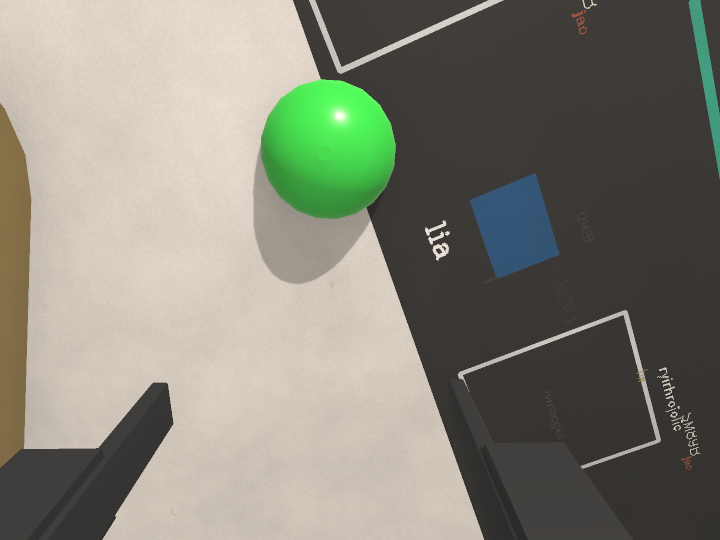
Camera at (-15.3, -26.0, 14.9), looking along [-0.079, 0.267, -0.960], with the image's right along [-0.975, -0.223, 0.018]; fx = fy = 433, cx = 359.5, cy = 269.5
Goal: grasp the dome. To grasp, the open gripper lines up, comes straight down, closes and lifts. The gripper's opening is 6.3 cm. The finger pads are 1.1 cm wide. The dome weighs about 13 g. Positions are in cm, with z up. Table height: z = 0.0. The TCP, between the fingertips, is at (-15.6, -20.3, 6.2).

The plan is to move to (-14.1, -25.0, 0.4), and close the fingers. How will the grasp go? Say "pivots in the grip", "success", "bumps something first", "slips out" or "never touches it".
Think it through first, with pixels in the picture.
Open fingertips: (213, 168) and (407, 168)
Their height above the table: 0.4 cm
Way in: clear.
The fingers overlap it by 1.8 cm from their tips.
Width at the pads: 4.3 cm
Once gripped, the pads press on it about 15° from head-on.
Weight: about 13 g
Center of mass: (327, 152), 0.5 cm horizontally from the middle of where it's gripped
The pads can hold that.
Answer: success
